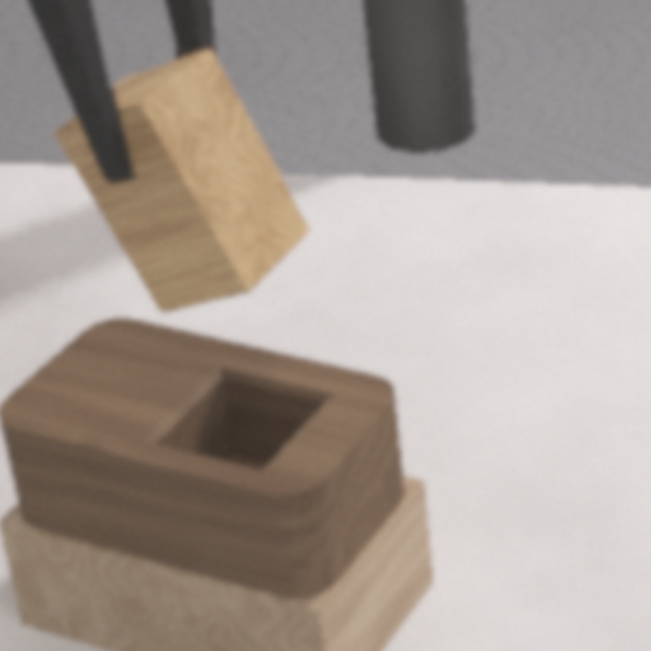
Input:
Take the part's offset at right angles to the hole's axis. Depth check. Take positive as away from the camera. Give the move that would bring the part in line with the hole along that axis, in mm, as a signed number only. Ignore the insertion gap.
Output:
-7.4

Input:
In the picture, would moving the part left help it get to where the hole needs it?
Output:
Yes

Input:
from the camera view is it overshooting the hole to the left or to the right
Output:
to the right

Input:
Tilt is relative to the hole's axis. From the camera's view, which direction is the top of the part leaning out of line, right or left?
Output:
Left

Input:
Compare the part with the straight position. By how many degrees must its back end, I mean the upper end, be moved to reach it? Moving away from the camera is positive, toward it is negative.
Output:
-14°
